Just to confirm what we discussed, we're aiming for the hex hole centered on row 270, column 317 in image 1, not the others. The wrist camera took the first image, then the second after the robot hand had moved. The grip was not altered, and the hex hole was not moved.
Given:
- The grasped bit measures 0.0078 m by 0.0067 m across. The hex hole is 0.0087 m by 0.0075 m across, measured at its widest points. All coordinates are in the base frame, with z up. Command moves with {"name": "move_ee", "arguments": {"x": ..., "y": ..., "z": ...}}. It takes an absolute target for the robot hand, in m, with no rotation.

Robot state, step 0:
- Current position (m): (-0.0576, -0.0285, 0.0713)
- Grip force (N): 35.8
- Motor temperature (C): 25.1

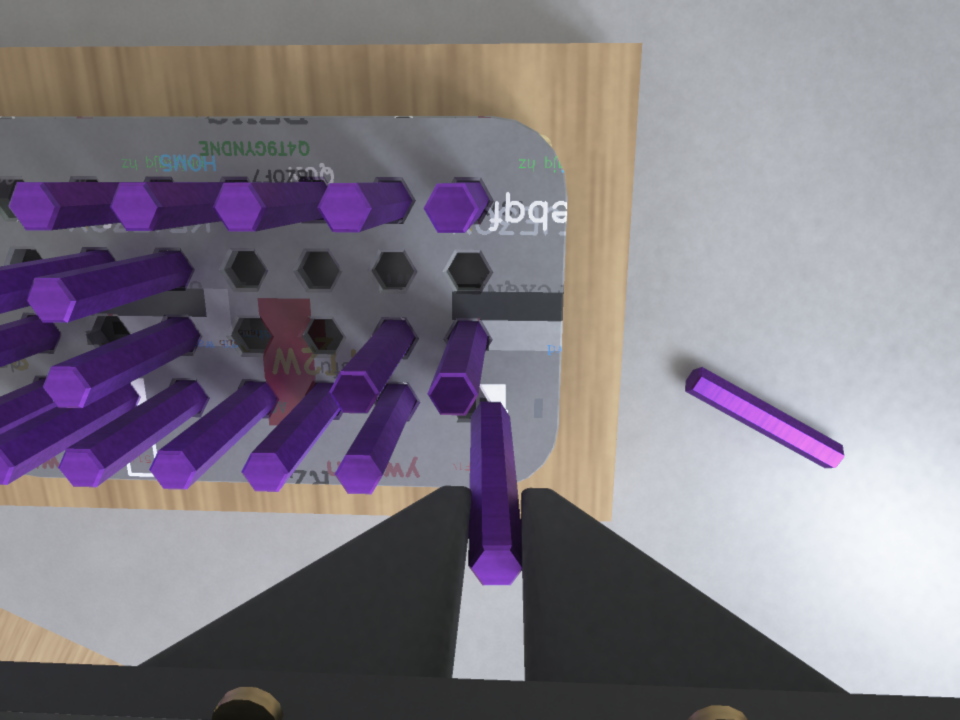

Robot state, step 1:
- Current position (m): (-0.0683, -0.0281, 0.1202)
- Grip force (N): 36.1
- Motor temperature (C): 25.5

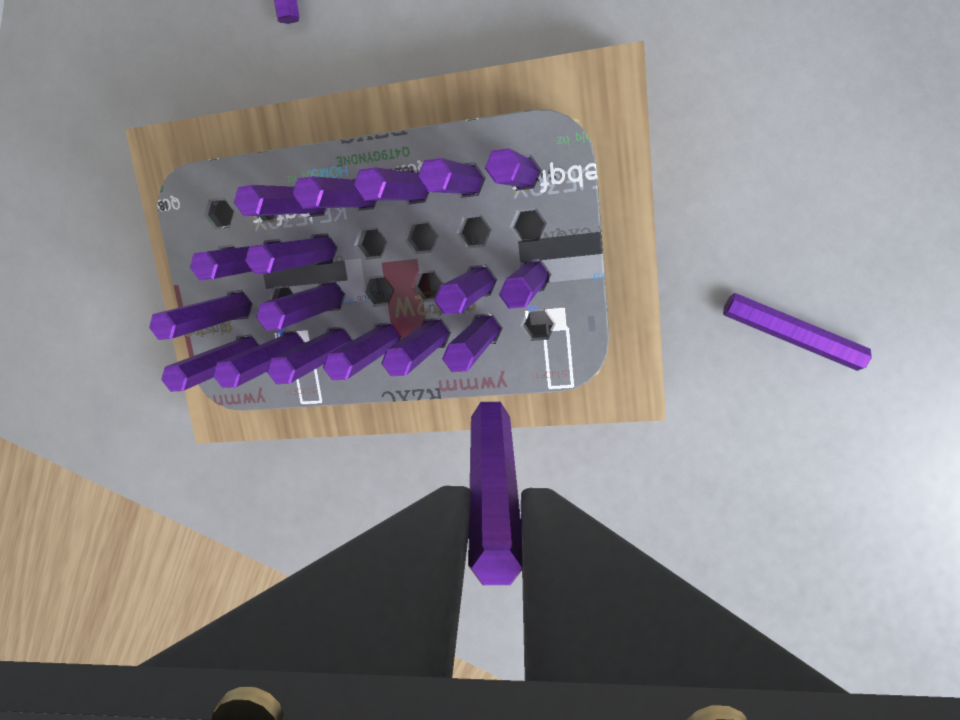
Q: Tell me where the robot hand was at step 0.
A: (-0.0576, -0.0285, 0.0713)
